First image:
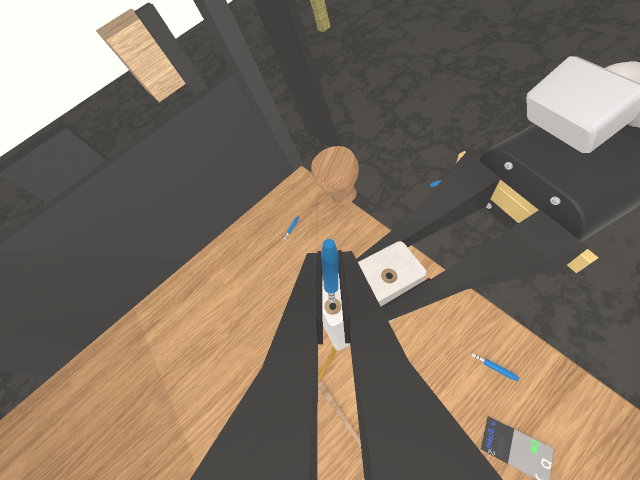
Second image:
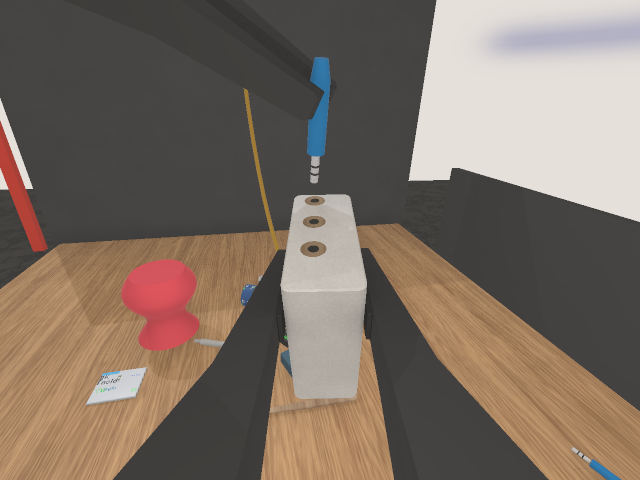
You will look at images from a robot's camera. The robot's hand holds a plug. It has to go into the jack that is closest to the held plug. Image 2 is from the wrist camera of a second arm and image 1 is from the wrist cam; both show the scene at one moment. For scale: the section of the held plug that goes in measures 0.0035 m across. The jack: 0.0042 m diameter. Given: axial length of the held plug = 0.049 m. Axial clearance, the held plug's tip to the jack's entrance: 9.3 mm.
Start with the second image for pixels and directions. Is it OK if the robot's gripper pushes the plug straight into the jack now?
Not yet. Tilt the plug's tail end 5° to the left and 6° further from the camera, pivoting on its leading end. Then push it straight in.
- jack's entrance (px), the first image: (332, 306)
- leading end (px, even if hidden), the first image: (331, 300)
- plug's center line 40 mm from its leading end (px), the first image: (329, 255)
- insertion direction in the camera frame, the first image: [0.09, 0.56, 0.83]
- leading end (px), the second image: (314, 182)
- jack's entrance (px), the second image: (314, 200)
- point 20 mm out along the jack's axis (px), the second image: (313, 159)
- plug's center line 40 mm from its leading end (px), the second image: (320, 85)
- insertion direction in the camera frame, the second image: [0.01, 0.83, 0.55]
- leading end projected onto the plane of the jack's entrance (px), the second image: (314, 200)
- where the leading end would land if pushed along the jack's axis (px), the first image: (333, 306)
